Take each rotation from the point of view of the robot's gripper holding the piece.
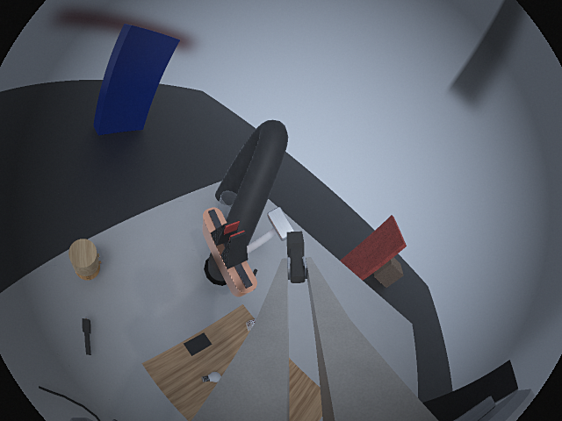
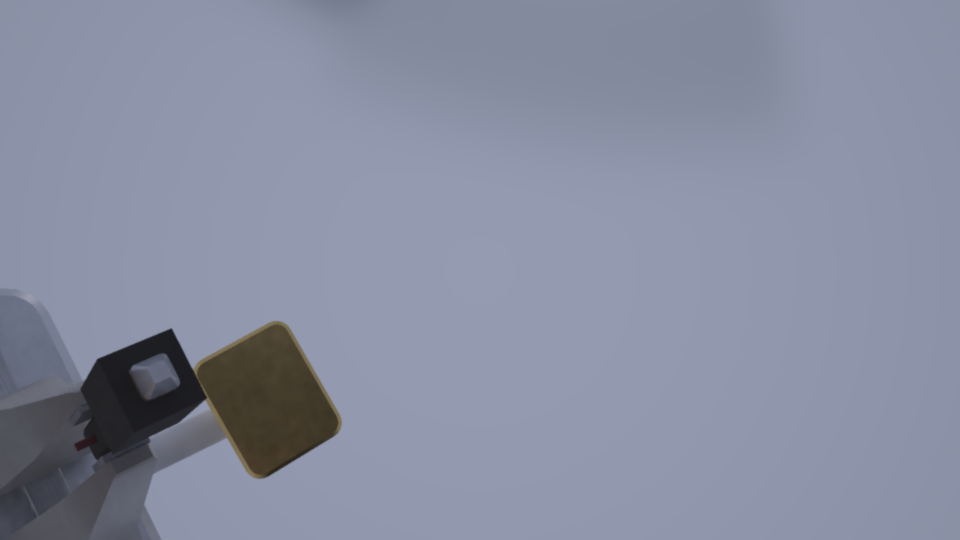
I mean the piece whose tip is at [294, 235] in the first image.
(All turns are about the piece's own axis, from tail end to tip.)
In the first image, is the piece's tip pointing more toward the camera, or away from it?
Away

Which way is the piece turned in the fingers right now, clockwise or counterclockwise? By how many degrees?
0.0°

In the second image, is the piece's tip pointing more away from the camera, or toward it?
Toward
